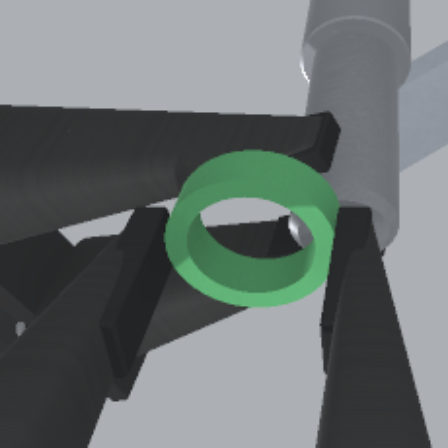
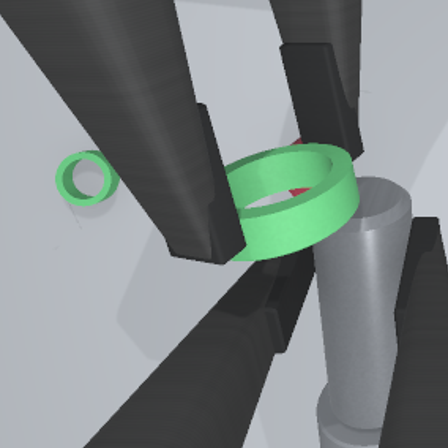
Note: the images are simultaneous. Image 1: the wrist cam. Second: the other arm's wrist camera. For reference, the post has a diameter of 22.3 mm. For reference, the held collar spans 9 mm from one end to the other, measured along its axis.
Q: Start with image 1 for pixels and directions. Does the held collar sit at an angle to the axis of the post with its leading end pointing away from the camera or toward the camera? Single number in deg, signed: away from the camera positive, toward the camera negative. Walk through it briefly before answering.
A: Leading end at (261, 214)
10 mm back along its center line: (250, 251)
If it were straight, that would be at (253, 256)
The difference has a component of 3.9 px toward the camera
At about 3.61 px/mm, that's 3.9 / 3.61 = 1.1 mm
Its tail end leans asin(1.1 / 10) = 6° that way, so its leading end points away from the camera
Answer: 6
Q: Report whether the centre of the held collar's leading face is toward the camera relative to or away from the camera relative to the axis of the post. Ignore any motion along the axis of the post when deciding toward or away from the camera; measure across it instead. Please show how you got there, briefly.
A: Image 1: leading end at (261, 214), post at (343, 232)
Image 2: leading end at (283, 215), post at (360, 196)
Let g be the gap along the axis, d the offset away from image 1's camera, and s the offset to the right in image 1
s ≈ -16.4 mm
In image 1 it looks -2.8 mm out along the axis: 0.76 g + 0.65 d + 0.04 s = -2.8
In image 2 it looks -2.1 mm out along the axis: 0.87 g - 0.35 d + 0.35 s = -2.1
Solving: g = 1.9 mm, d = -5.6 mm
Answer: toward
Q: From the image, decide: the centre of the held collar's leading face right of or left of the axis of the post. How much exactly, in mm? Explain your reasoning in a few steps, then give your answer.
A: Leading end at (261, 214), post at (343, 232)
Gap along the axis ≈ 2.0 mm
Pushed straight on, it lands at (262, 206)
Its miss has a component of 84.1 px left
Scale that way ≈ 5.11 px/mm
Offset = 84.1 / 5.11 = 16.5 mm
Answer: 16.5 mm left
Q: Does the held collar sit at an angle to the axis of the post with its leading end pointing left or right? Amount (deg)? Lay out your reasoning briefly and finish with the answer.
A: Leading end at (261, 214)
10 mm back along its center line: (250, 251)
If it were straight, that would be at (253, 256)
The difference has a component of 3.2 px left
At about 5.65 px/mm, that's 3.2 / 5.65 = 0.6 mm
Its tail end leans asin(0.6 / 10) = 3° that way, so its leading end points right
Answer: 3° right
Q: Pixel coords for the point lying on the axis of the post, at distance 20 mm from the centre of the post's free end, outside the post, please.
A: (337, 318)
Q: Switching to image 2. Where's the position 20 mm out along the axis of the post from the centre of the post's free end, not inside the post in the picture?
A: (354, 113)
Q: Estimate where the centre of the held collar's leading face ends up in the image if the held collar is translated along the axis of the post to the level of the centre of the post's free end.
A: (284, 224)
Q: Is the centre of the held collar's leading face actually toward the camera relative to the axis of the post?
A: yes
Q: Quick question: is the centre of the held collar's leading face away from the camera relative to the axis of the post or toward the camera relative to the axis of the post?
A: toward
